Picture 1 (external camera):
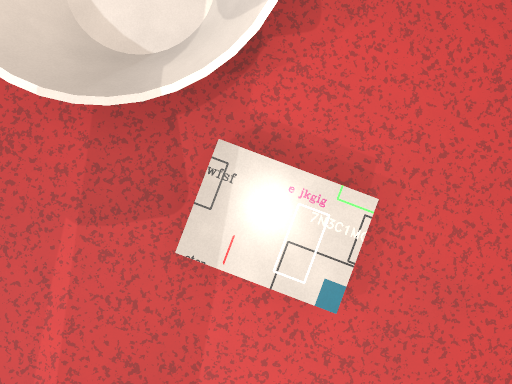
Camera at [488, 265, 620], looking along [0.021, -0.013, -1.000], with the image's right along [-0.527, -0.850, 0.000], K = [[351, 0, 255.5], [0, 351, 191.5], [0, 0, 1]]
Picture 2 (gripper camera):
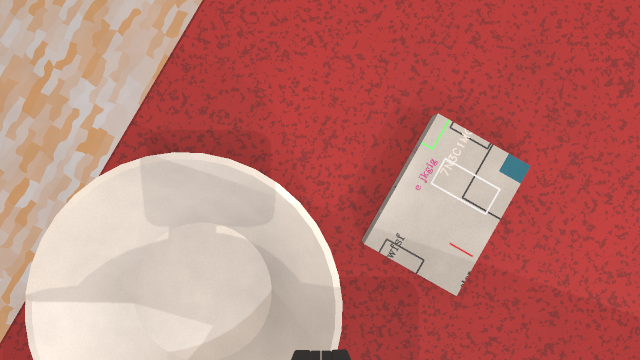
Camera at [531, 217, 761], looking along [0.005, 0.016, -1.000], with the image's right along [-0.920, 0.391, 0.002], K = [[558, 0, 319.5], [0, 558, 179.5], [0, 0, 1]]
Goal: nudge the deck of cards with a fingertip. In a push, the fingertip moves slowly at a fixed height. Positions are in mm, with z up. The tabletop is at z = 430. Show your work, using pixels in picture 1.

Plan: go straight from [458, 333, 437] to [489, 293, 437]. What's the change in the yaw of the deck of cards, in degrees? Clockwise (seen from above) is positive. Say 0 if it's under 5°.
Center of mass: [276, 224]
Path: [175, 318] to [210, 226]
Looking along the push, its line passes 32 mm left of the center of mass.
Pushing on the left turns it clockwise.
Answer: 23
